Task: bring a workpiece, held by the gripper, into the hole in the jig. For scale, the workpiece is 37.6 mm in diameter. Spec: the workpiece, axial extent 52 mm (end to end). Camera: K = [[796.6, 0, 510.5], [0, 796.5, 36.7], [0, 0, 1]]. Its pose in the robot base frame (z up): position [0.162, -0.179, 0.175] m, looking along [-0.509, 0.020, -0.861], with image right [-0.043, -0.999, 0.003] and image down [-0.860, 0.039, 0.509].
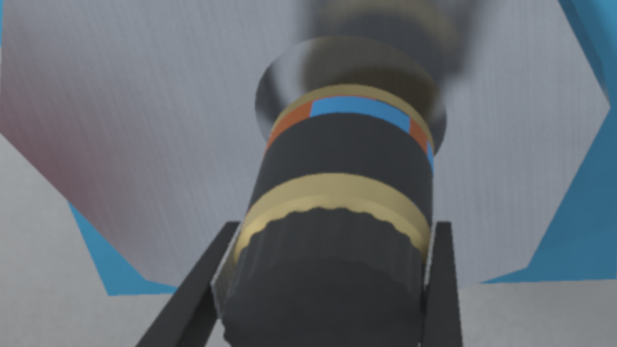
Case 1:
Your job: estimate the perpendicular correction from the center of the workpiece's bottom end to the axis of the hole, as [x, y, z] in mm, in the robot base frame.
[6.8, -0.2, 0.0]

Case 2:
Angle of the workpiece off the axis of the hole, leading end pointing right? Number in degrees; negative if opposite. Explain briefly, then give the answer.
Leading end at (353, 146)
50 mm back along its center line: (326, 319)
If it were straight, that would be at (306, 320)
The difference has a component of 18.3 px right
At about 5.62 px/mm, that's 18.3 / 5.62 = 3.3 mm
Its rear end leans asin(3.3 / 50) = 4° that way, so its leading end points left
Final answer: -4

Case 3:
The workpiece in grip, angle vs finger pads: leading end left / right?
Left

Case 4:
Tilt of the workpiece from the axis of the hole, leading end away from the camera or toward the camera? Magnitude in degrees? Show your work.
If it were straight, the workpiece would be seen about 40° from end-on
It's seen about 39° from end-on
Its rear end leans 40 - 39 = 1° toward the camera, so its leading end points away from the camera
Final answer: Away, 1°

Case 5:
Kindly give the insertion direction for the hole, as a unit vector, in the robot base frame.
[0.00, 0.00, -1.00]

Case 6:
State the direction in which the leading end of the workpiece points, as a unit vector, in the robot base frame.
[0.00, 0.07, -1.00]

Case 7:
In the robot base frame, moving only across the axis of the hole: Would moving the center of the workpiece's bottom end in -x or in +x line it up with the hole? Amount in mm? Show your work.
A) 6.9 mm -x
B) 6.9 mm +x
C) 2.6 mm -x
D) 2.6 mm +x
Move right ≈ -2.2 mm, along [-0.35, -0.94, 0.00]
Move away from the camera ≈ -6.5 mm, along [-0.94, 0.35, 0.00]
x: -2.2 × -0.35 + -6.5 × -0.94 = 6.9 mm
Final answer: B

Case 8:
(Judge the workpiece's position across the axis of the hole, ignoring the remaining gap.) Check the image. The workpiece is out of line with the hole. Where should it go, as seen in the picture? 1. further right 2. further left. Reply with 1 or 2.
2

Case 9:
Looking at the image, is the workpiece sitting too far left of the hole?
No

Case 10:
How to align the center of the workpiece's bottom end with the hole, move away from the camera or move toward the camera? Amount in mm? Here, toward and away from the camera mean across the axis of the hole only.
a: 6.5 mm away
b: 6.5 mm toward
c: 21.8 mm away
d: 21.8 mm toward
b
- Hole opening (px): (351, 117)
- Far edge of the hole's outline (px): (332, 186)
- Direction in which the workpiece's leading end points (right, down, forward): [-0.07, -0.51, 0.86]
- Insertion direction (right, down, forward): [0.00, -0.51, 0.86]
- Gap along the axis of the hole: 2.2 mm
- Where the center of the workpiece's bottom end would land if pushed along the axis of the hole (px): (354, 140)
